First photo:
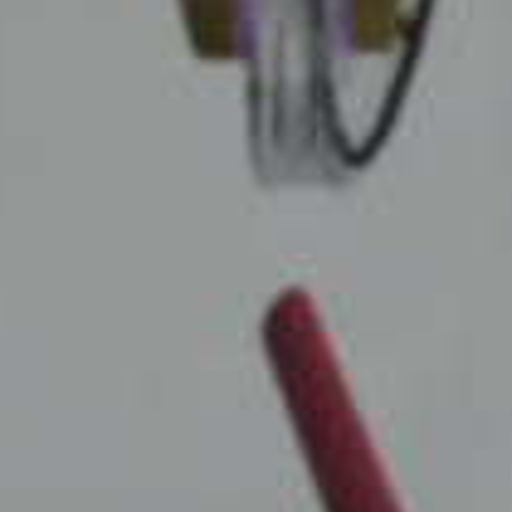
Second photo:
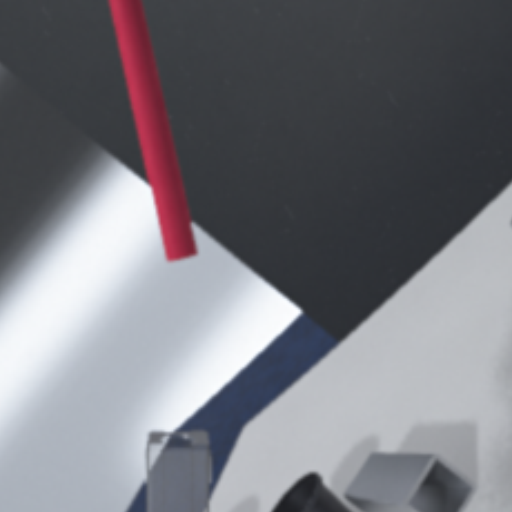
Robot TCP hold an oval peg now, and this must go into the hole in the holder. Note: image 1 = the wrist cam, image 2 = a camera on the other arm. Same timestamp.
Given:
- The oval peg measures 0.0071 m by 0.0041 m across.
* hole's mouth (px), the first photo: (293, 134)
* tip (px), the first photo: (285, 317)
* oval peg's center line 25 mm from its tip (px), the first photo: (352, 487)
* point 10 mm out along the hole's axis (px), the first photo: (292, 183)
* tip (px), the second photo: (183, 258)
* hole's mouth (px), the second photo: (178, 440)
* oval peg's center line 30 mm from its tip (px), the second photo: (139, 63)
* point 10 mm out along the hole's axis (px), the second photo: (178, 373)
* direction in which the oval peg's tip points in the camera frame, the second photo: [0.22, 0.97, -0.07]
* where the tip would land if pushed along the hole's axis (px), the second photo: (182, 433)
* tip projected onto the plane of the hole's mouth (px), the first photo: (289, 174)
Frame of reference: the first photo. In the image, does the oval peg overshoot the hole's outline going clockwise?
Yes.
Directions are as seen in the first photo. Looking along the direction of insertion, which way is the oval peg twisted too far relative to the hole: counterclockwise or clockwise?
clockwise
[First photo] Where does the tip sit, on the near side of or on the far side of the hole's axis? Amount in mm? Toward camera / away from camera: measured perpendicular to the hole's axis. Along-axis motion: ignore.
far side, 4.5 mm
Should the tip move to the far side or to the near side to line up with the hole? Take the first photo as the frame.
near side
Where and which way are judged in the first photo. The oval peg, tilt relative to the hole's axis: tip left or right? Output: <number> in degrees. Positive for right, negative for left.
-12.6
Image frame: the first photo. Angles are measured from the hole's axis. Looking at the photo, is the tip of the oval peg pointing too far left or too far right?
It's pointing too far left.
